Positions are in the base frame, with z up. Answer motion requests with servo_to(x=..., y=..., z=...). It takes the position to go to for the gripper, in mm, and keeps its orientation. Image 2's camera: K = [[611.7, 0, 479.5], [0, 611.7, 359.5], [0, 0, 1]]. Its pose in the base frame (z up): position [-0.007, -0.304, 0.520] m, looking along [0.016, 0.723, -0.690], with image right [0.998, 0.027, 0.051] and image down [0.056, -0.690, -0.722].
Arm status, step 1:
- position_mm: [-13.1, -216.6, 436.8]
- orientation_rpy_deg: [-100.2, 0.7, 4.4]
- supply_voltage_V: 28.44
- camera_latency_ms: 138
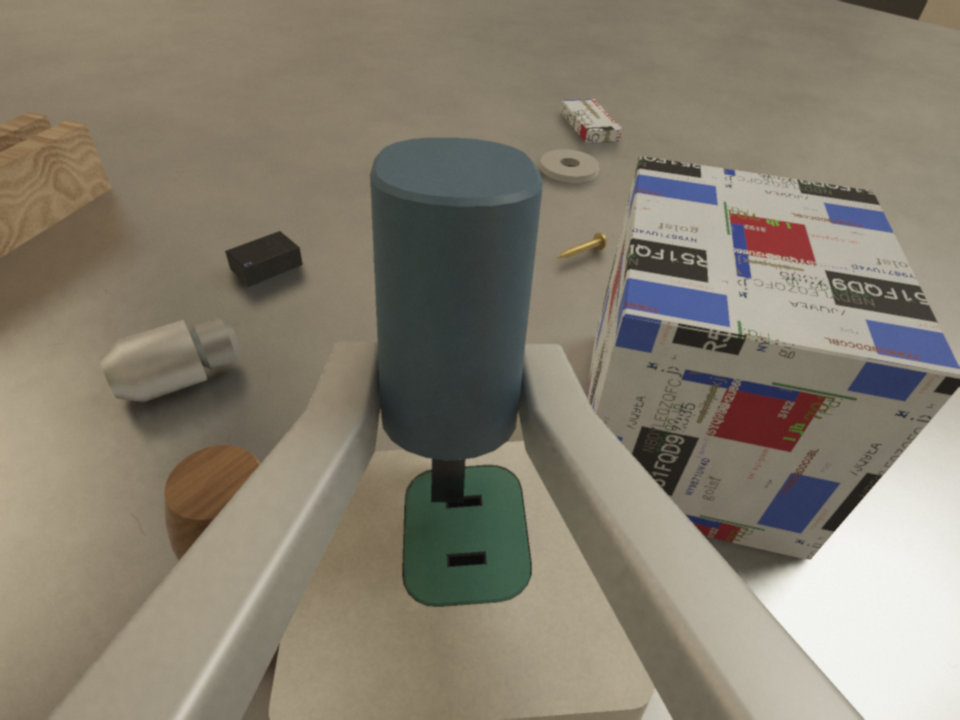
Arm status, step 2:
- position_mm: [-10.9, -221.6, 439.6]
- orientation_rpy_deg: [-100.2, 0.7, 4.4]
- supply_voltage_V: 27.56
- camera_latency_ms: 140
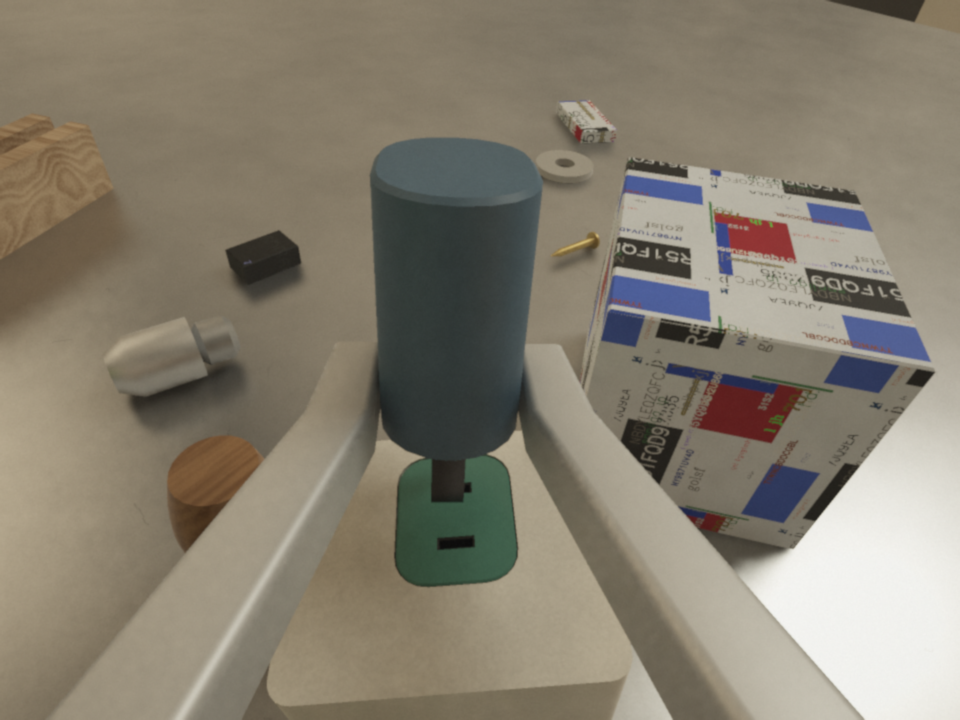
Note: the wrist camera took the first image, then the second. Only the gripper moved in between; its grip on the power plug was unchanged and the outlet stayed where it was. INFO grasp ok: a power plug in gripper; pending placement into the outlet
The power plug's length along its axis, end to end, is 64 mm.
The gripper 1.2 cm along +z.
servo_to(x=-10.9, y=-221.6, z=451.6)

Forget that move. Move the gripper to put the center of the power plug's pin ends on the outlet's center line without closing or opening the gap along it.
servo_to(x=-9.3, y=-226.3, z=439.7)

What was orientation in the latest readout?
[-100.2, 0.7, 4.4]

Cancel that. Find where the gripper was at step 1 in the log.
[-13.1, -216.6, 436.8]
